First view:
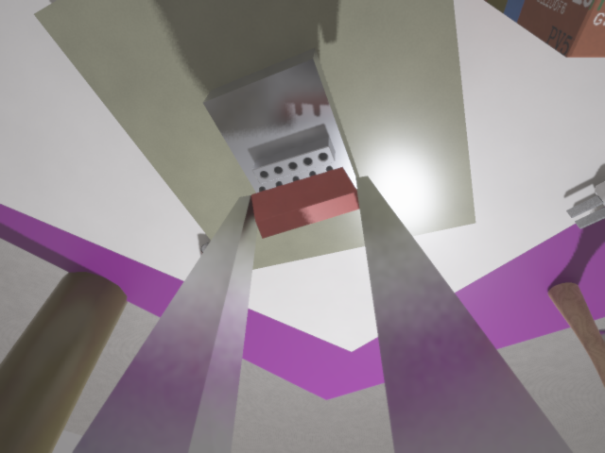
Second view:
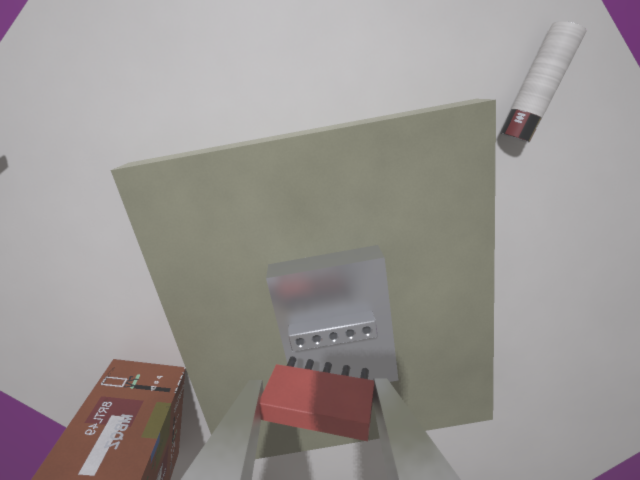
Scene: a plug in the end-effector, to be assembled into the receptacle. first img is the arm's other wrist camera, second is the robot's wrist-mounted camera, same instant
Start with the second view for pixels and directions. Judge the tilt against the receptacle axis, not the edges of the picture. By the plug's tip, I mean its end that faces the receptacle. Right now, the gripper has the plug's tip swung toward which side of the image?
Right
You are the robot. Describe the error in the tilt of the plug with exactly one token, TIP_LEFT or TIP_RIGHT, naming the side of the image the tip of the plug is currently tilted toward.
TIP_RIGHT
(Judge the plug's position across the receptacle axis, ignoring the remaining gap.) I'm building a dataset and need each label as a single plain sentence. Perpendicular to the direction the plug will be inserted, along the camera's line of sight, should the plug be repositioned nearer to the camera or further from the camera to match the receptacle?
It should be repositioned nearer to the camera.
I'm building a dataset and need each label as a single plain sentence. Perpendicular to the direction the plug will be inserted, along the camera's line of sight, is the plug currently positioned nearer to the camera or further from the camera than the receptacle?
It is positioned further from the camera.
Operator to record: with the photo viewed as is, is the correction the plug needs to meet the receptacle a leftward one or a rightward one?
Rightward
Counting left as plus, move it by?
-3.9 mm
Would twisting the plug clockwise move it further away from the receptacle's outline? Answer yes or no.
Yes
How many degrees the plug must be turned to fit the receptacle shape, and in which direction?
9.1° counterclockwise
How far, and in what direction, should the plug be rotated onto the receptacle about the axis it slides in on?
9.1 degrees counterclockwise
